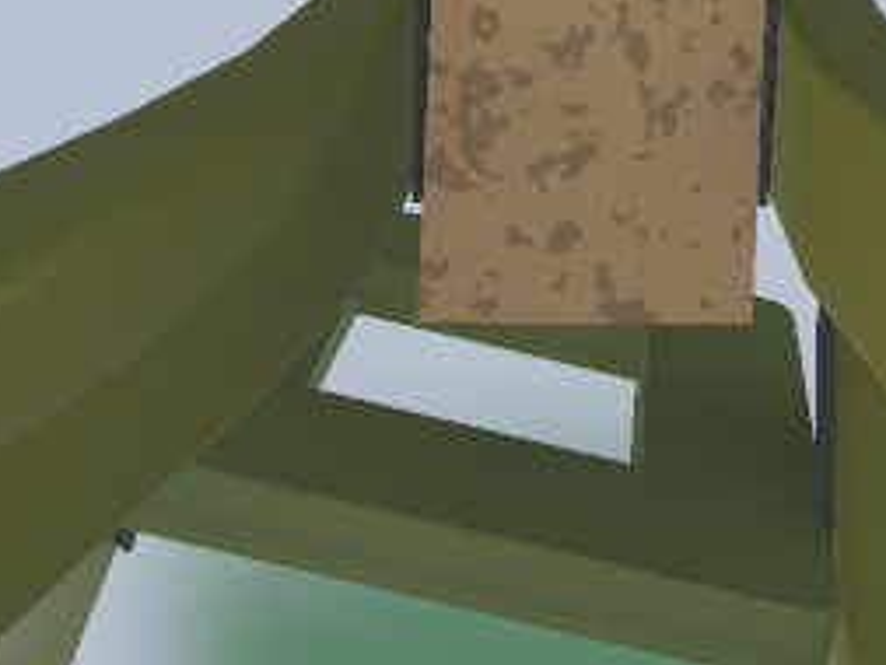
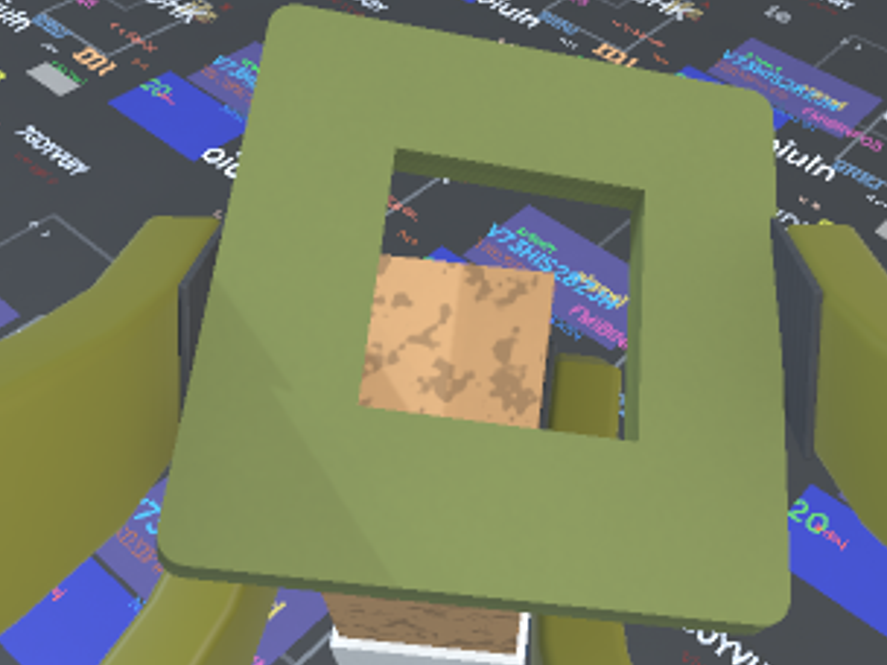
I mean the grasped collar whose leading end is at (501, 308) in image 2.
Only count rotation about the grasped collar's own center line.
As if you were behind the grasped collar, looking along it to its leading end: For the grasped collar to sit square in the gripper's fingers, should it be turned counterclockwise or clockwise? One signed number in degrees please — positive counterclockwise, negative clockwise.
3
